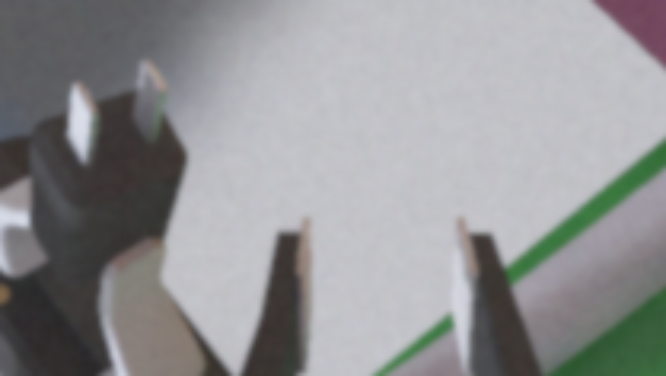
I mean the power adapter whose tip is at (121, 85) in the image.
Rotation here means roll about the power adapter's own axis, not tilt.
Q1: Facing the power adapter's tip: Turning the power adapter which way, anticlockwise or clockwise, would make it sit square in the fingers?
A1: anticlockwise
